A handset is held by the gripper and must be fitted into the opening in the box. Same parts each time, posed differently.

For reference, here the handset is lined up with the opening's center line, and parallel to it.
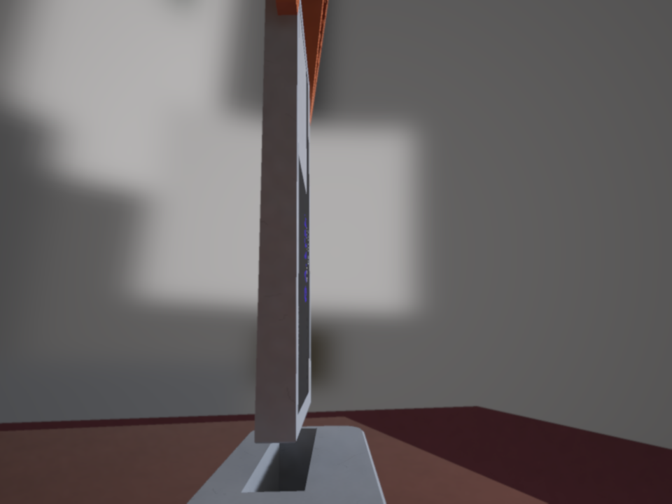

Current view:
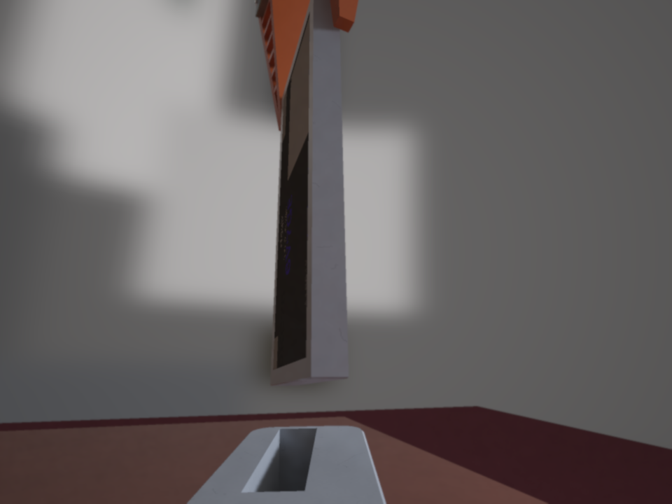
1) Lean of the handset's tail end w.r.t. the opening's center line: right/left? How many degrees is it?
Right, 1 degree

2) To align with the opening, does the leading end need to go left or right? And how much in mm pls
Left, 3.5 mm

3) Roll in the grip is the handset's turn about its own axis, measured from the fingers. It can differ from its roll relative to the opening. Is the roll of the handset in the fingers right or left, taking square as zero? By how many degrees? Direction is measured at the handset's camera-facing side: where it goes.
Left, 7 degrees

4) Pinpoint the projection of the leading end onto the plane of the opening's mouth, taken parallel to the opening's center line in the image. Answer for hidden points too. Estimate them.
(301, 451)

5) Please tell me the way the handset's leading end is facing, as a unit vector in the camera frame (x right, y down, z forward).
[0.02, 0.94, -0.35]

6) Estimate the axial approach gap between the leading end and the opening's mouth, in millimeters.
18.3 mm

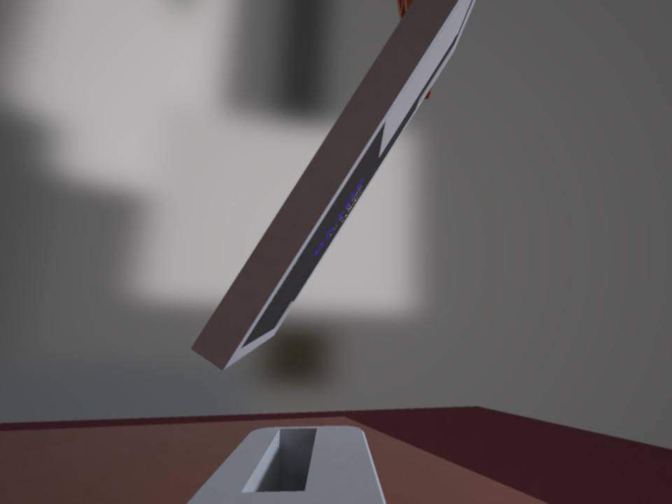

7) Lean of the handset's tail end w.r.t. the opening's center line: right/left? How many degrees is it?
Right, 31 degrees

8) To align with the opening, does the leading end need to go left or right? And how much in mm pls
Right, 14.2 mm

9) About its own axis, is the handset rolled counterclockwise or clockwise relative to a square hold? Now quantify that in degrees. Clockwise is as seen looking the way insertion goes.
Counterclockwise, 3 degrees

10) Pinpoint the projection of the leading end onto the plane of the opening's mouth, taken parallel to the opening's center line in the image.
(237, 452)

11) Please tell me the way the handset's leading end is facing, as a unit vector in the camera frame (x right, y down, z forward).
[-0.53, 0.84, -0.03]

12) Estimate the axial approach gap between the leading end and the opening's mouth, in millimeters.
30.5 mm
